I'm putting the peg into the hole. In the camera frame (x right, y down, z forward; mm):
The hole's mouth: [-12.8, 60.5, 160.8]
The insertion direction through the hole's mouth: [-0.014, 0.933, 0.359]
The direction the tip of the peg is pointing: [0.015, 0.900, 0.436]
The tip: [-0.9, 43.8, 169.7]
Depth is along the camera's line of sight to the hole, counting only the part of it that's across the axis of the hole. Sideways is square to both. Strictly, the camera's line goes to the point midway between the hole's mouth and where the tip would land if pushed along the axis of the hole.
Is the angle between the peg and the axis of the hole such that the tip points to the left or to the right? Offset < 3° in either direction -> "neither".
neither

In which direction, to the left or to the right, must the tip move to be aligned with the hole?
left

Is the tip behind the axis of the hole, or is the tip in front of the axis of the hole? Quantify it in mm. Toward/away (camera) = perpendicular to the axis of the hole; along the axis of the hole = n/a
14 mm behind

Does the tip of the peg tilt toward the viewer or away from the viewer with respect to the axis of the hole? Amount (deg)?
4.7° away
